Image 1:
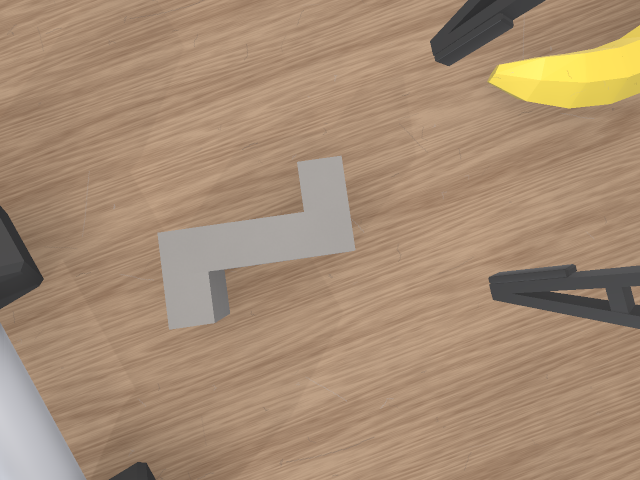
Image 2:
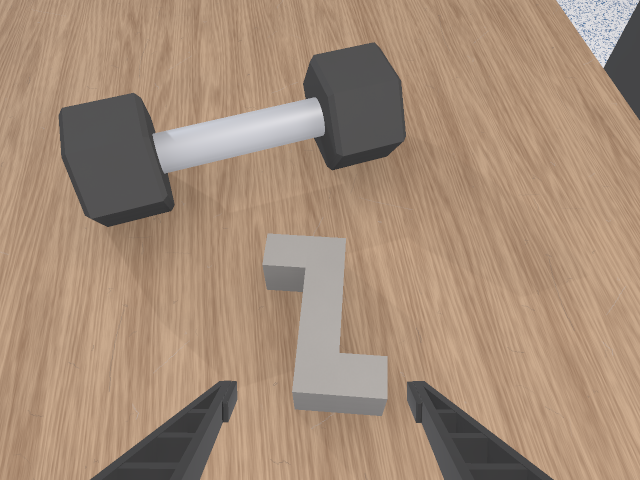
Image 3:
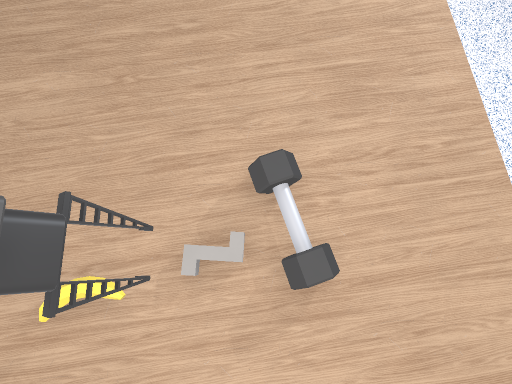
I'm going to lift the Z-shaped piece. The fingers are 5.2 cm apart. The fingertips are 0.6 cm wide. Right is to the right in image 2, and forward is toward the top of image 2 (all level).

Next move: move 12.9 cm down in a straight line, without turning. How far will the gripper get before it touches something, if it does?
About 9.7 cm
